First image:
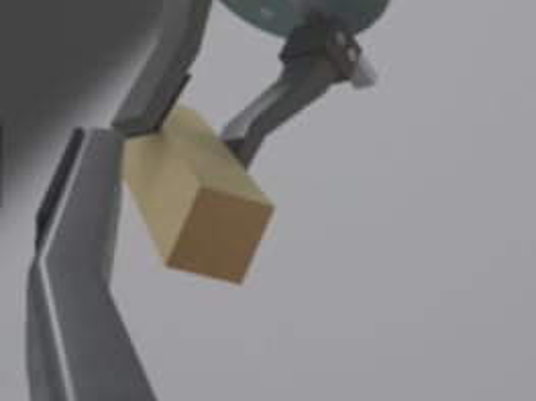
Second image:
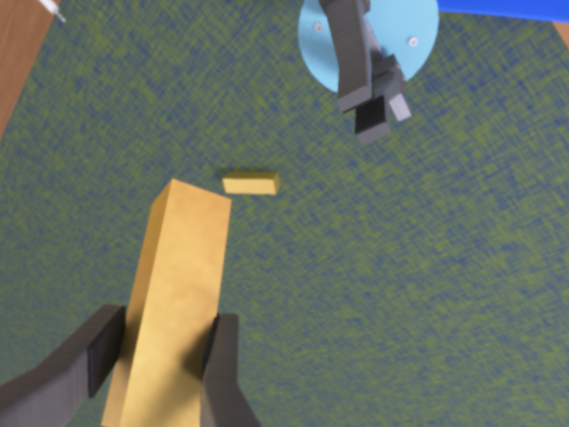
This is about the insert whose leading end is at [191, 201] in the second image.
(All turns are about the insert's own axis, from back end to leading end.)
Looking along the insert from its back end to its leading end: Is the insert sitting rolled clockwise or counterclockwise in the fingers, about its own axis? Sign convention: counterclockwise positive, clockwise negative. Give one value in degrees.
-29
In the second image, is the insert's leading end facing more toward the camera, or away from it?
Away
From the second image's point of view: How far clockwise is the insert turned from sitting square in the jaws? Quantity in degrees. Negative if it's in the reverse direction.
29
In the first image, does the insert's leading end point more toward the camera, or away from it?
Toward
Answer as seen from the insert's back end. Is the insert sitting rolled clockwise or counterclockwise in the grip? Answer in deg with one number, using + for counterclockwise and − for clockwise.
-29
